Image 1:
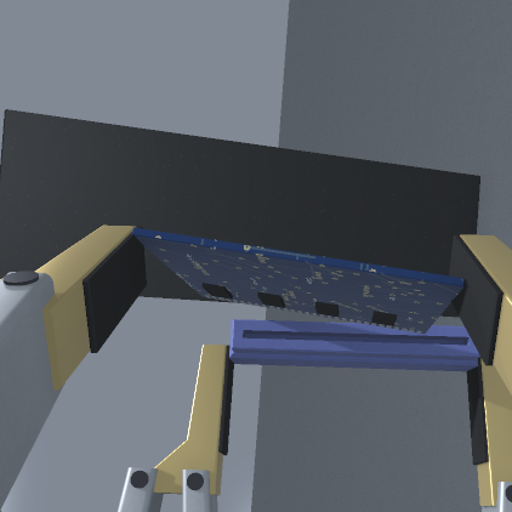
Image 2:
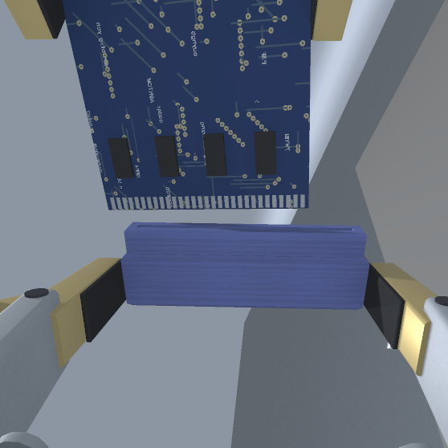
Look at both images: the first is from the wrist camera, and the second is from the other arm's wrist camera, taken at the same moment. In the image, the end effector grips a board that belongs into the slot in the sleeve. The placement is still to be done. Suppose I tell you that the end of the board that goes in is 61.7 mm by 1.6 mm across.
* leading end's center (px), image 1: (311, 312)
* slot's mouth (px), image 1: (355, 337)
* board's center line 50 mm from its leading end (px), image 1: (295, 265)
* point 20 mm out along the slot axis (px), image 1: (361, 323)
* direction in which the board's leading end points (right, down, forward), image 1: [0.09, 0.23, 0.97]
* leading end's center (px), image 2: (204, 208)
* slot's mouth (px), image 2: (245, 227)
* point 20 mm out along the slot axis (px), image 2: (245, 155)
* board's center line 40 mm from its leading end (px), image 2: (187, 54)
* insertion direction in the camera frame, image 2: [-0.01, 0.90, 0.44]
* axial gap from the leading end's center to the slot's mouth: 3.8 mm
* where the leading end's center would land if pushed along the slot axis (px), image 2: (205, 221)
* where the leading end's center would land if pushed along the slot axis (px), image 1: (311, 315)
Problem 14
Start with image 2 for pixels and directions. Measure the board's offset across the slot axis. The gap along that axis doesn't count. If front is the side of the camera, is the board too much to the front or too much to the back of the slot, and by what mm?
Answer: Too much to the back, 6.9 mm.
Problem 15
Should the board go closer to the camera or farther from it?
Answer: Closer
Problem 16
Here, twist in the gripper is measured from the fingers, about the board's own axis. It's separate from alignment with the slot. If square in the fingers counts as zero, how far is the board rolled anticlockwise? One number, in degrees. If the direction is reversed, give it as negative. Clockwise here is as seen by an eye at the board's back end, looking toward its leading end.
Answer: -9
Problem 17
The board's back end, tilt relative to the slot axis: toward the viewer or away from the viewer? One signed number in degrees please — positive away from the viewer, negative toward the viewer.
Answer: -1
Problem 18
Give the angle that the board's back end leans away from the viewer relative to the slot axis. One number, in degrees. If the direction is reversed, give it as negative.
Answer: -1
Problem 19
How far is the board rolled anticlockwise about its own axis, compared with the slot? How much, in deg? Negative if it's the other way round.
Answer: -9
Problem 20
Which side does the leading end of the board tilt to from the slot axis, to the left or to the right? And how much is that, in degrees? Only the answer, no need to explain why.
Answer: right, 4°
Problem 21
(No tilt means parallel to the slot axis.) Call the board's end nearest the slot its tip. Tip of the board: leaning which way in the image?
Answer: Right
